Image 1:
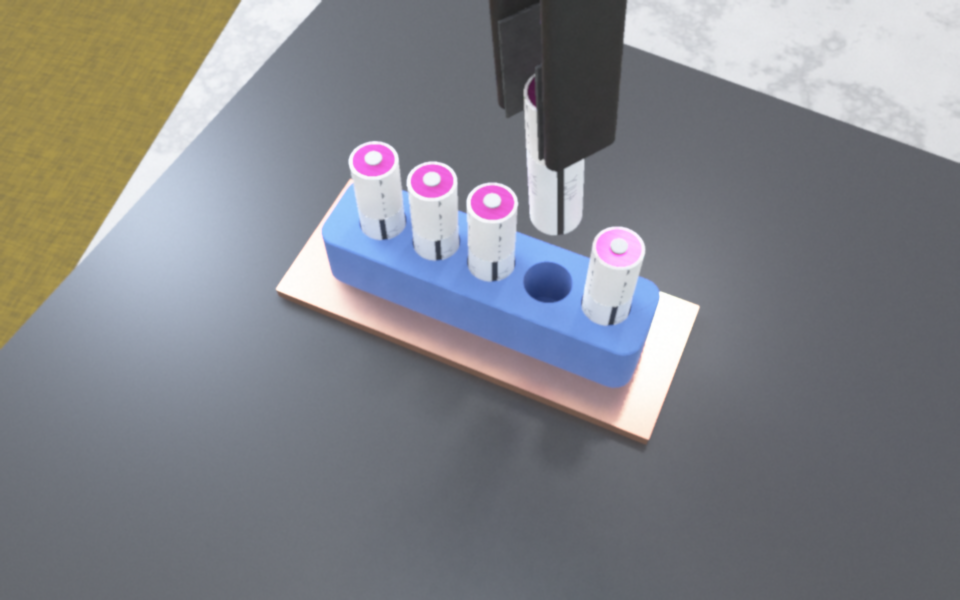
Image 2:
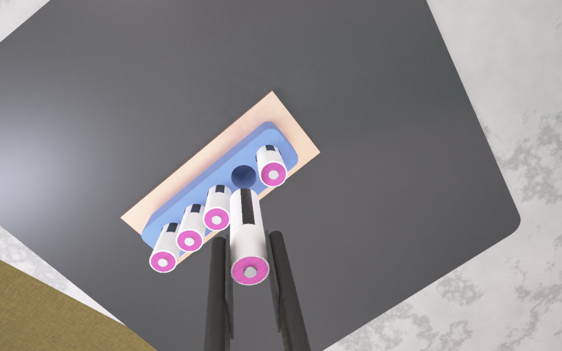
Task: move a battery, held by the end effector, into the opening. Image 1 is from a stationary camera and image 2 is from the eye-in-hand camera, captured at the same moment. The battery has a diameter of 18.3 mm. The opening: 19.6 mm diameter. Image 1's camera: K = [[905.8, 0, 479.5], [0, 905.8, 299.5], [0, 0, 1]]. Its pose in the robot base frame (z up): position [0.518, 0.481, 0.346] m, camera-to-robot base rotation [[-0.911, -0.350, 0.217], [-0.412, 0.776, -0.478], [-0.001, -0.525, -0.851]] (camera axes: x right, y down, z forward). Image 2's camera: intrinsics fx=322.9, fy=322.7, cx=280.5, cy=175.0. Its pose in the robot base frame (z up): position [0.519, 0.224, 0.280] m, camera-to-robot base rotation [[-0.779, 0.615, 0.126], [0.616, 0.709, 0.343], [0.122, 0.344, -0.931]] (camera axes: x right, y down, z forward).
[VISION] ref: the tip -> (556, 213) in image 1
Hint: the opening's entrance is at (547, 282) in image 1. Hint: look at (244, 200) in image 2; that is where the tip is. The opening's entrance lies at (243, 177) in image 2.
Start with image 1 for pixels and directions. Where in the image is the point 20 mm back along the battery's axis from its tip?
(555, 180)
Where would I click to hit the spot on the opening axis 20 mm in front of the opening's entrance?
(551, 253)
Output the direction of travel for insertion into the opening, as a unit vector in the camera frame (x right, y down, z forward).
[0.00, 0.53, 0.85]
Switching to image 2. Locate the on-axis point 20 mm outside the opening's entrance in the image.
(244, 186)
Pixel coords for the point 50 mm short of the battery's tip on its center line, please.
(248, 250)
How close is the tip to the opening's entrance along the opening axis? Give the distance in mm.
44.0 mm
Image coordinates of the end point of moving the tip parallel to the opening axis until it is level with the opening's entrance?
(243, 176)
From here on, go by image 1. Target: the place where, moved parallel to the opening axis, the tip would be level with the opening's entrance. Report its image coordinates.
(548, 281)
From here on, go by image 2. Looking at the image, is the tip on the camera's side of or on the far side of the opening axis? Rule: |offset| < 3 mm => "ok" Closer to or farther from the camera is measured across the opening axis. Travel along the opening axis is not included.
ok
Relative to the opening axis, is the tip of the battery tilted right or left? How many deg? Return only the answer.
left, 1.3°
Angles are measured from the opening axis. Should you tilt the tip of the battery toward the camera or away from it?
away
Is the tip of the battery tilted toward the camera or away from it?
toward
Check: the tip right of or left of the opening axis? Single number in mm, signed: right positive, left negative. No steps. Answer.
-0.3
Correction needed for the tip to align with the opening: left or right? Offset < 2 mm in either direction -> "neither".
neither
